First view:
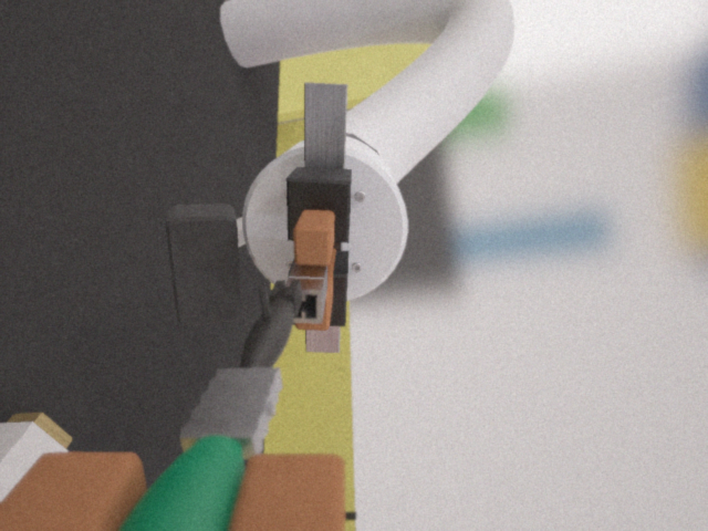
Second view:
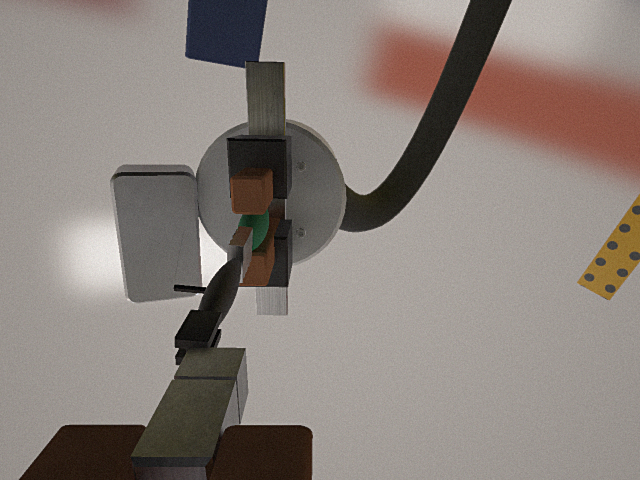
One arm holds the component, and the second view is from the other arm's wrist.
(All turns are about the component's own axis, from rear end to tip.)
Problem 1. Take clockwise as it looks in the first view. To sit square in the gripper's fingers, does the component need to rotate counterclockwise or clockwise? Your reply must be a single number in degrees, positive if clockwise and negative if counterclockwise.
5
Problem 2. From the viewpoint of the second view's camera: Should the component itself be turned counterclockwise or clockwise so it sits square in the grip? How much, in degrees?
counterclockwise, 5°
